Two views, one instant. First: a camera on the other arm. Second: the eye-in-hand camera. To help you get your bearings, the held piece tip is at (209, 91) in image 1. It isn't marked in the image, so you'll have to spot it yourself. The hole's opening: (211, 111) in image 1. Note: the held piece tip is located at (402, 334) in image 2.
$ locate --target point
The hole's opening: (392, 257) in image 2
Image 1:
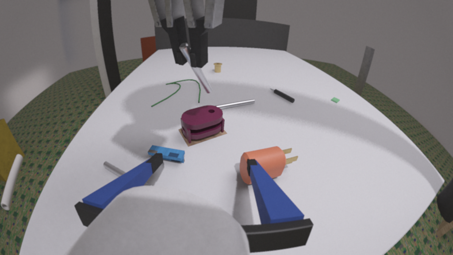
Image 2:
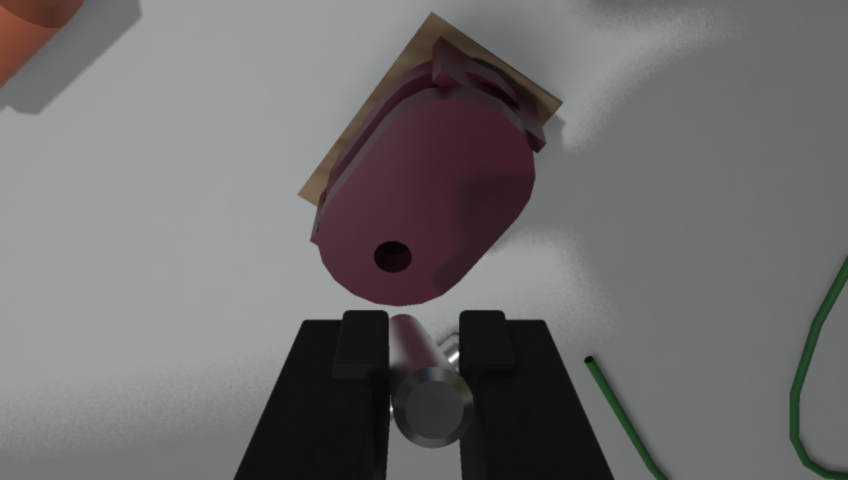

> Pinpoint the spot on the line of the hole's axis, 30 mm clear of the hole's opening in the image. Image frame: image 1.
(212, 90)
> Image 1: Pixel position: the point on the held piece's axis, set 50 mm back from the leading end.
(194, 64)
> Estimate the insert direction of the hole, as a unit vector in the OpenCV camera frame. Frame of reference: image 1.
[-0.08, 0.77, 0.64]
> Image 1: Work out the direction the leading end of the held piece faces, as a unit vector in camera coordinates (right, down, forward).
[0.22, 0.35, 0.91]
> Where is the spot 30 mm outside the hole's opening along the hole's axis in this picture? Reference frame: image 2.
(387, 342)
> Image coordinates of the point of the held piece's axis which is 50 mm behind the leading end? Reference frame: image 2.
(418, 371)
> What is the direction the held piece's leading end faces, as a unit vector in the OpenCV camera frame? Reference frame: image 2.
[-0.07, 0.02, 1.00]
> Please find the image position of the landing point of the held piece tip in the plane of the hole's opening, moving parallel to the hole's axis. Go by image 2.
(406, 250)
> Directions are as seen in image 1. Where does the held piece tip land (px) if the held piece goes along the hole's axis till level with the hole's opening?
(208, 111)
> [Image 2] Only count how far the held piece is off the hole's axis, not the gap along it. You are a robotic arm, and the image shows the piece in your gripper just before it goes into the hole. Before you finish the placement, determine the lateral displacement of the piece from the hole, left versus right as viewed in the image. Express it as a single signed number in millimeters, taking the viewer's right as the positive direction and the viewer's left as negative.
+3 mm
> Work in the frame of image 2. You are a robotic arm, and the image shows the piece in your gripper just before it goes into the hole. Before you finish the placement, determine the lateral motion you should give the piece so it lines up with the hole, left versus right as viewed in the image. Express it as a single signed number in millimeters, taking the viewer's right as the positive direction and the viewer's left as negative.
-3 mm
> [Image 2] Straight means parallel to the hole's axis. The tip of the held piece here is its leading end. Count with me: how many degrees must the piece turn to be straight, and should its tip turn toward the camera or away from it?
33.5 degrees, toward the camera.
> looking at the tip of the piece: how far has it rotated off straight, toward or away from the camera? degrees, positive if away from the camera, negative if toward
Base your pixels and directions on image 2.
+33.5°
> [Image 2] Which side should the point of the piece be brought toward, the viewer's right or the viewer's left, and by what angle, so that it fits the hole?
The viewer's right, 2.2°
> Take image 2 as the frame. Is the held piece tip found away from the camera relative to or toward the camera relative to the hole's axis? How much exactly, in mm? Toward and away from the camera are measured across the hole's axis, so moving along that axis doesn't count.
Toward, 2 mm
